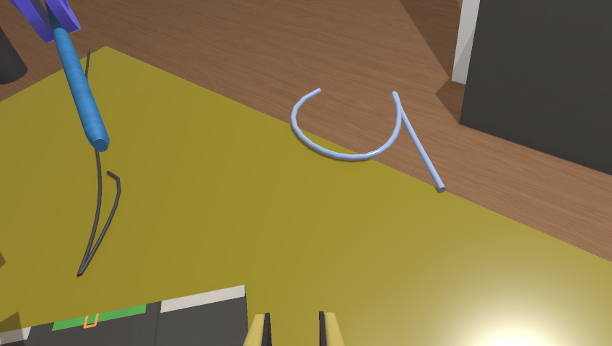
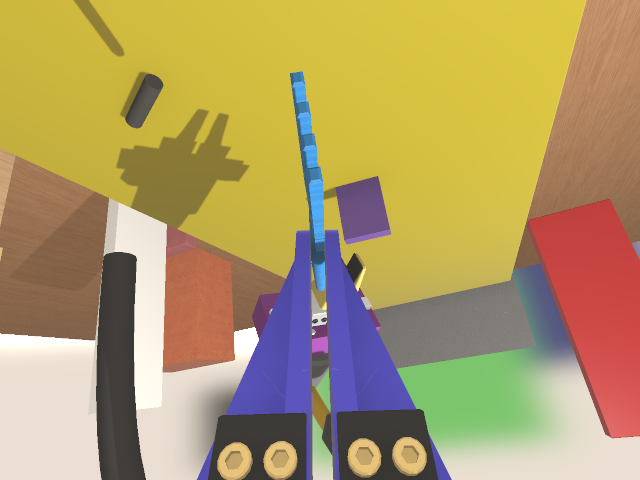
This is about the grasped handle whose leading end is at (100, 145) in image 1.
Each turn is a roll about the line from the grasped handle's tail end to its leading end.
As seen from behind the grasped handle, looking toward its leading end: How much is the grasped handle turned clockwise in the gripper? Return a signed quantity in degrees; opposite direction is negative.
-8
